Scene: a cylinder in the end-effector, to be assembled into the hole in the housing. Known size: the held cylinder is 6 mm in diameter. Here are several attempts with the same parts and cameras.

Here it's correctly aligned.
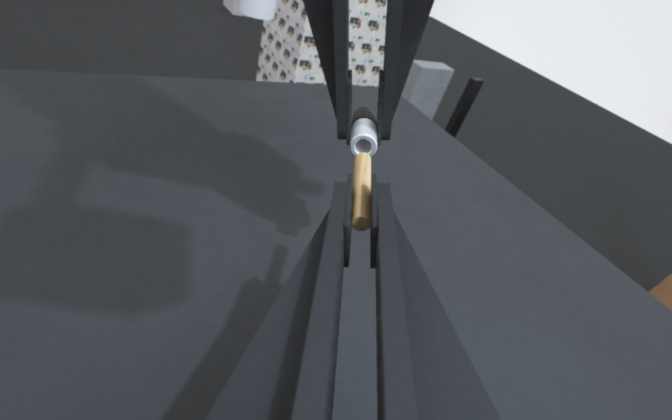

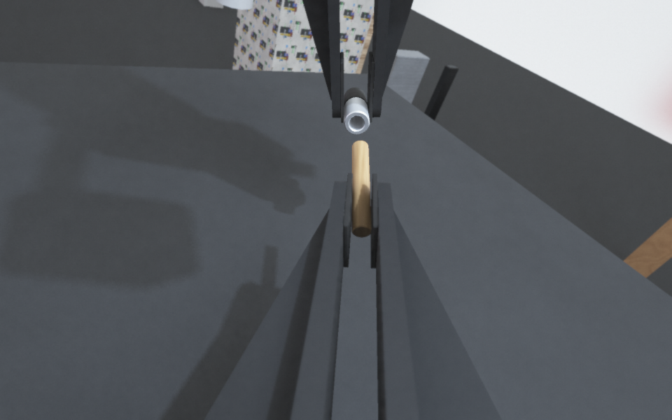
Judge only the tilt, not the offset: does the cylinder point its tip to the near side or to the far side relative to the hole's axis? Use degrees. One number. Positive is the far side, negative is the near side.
-12

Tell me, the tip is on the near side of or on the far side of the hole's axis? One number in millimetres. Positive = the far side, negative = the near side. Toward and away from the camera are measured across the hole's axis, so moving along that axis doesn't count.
-4

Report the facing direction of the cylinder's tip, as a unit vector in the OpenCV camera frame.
[0.03, -0.76, 0.65]

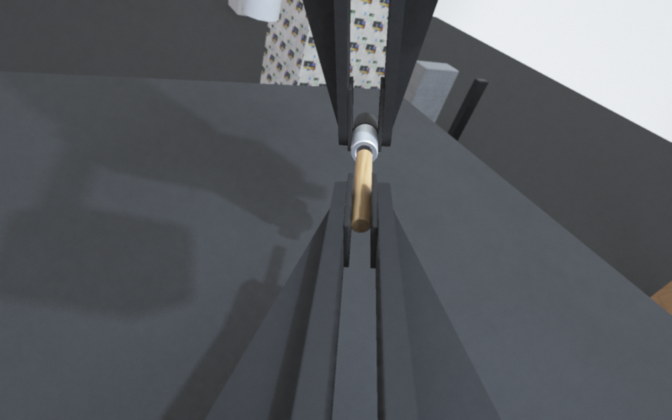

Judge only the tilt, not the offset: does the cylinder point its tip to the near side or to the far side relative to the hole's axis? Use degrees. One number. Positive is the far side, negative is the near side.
-3

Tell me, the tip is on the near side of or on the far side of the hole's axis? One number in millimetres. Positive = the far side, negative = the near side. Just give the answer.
-4

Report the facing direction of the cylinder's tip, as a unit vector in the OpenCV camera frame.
[0.09, -0.63, 0.77]

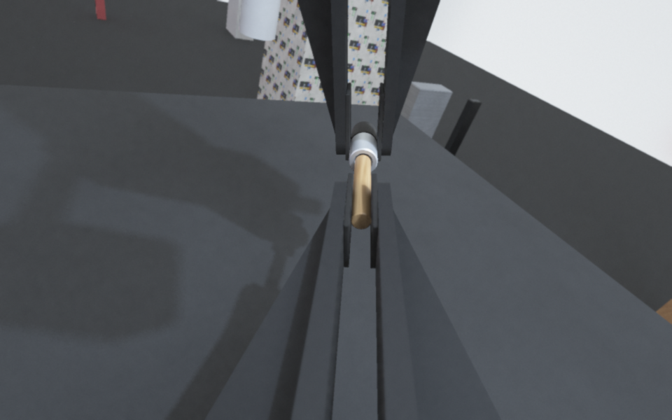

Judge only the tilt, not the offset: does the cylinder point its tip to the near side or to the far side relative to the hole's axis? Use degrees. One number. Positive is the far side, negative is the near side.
0

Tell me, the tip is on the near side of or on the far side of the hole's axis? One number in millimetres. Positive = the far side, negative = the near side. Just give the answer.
0

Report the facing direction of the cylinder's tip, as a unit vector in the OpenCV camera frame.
[0.07, -0.55, 0.83]

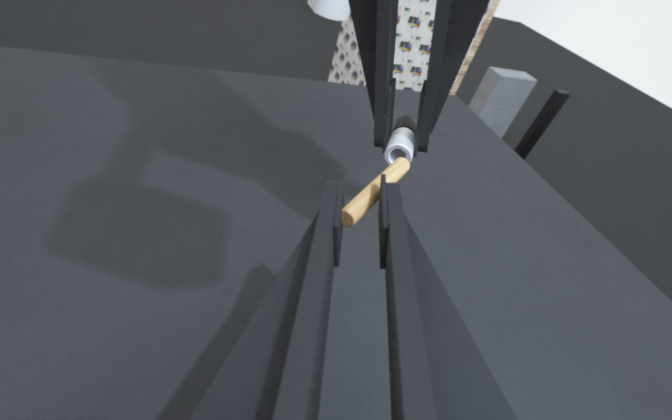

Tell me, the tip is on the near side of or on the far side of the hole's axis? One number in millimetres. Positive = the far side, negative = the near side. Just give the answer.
-2

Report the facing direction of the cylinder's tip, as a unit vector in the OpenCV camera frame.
[0.55, -0.49, 0.67]

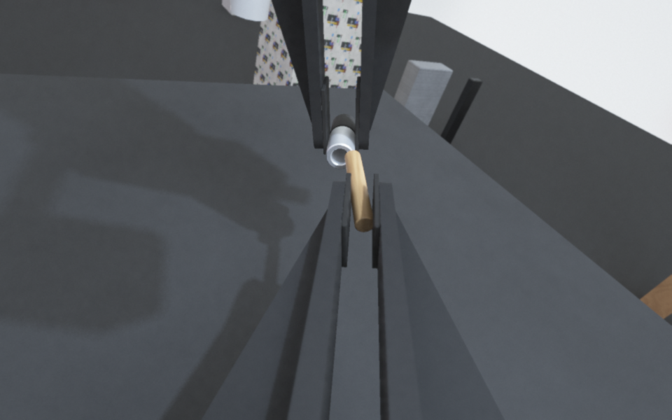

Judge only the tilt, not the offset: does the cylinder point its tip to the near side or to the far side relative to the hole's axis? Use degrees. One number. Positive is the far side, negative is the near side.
-2

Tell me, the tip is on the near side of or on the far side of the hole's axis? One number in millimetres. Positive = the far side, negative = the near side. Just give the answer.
-2

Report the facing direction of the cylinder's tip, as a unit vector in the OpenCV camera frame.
[-0.06, -0.62, 0.78]

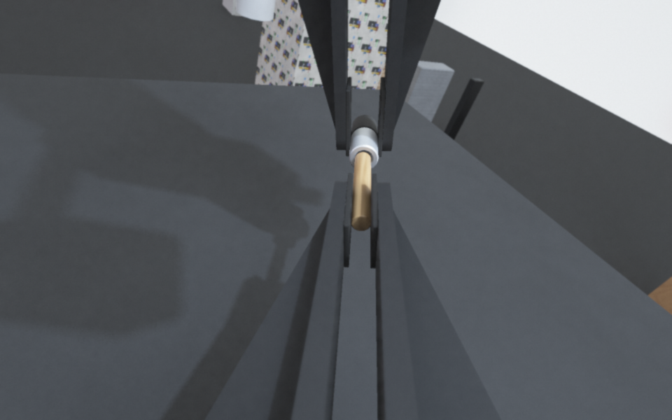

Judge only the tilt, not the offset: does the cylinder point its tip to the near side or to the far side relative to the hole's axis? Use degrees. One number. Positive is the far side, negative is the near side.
0

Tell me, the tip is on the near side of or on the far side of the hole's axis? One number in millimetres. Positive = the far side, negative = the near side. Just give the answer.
0

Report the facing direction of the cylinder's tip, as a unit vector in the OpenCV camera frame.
[0.07, -0.59, 0.80]

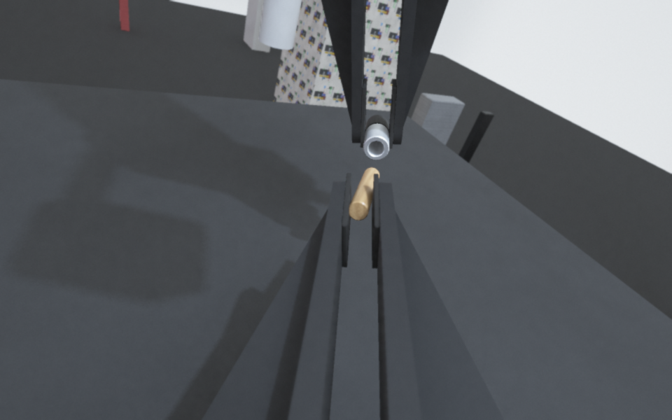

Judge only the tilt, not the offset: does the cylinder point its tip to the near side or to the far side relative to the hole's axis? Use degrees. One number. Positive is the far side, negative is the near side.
11

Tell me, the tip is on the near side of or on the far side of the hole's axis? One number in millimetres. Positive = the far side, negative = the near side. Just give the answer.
3

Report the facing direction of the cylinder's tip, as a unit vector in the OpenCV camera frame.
[0.19, -0.35, 0.92]
